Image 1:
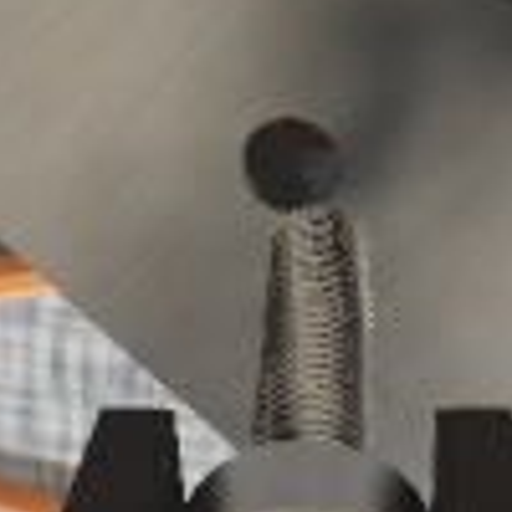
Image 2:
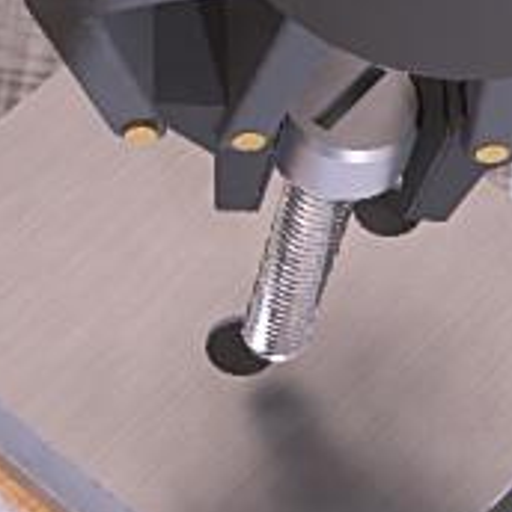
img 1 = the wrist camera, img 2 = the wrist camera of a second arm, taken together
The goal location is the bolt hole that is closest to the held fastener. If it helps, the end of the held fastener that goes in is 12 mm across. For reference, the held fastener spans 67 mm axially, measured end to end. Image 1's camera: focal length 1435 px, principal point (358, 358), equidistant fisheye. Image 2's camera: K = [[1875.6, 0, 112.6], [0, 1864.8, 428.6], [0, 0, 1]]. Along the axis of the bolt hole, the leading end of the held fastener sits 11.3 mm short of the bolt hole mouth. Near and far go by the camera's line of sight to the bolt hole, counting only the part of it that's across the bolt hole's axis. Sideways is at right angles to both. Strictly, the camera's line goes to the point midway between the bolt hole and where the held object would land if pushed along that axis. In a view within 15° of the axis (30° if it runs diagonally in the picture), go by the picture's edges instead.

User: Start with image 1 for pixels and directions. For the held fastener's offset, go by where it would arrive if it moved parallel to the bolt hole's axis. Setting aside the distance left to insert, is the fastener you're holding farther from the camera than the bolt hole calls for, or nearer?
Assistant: Farther
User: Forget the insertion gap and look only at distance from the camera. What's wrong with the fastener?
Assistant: Too far from the camera.
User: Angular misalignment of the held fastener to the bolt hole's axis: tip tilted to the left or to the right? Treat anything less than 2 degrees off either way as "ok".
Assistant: Left
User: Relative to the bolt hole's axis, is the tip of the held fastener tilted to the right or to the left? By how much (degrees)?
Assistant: 8 degrees left
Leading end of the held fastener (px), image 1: (320, 245)
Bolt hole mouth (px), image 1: (291, 167)
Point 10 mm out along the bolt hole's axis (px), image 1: (276, 200)
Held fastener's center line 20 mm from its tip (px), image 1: (316, 331)
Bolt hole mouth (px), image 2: (241, 345)
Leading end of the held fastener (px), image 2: (274, 334)
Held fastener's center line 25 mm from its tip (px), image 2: (299, 255)
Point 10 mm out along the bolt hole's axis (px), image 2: (241, 315)
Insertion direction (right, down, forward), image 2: [0.06, 0.49, 0.87]
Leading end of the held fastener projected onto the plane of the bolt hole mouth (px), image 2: (273, 367)
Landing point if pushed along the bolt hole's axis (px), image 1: (335, 205)
